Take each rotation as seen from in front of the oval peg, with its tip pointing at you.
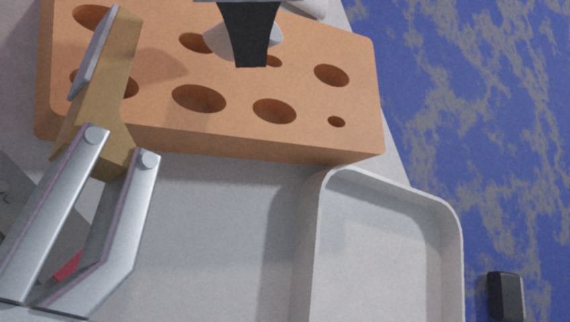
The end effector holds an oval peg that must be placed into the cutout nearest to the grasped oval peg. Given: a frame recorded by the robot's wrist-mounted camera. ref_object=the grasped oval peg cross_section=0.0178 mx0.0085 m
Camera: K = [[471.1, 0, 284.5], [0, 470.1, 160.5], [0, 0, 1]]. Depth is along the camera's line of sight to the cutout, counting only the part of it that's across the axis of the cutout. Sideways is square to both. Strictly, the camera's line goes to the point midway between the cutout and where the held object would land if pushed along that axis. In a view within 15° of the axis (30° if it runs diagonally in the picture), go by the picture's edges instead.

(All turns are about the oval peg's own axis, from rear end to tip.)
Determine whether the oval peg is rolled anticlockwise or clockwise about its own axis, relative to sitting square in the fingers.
anticlockwise
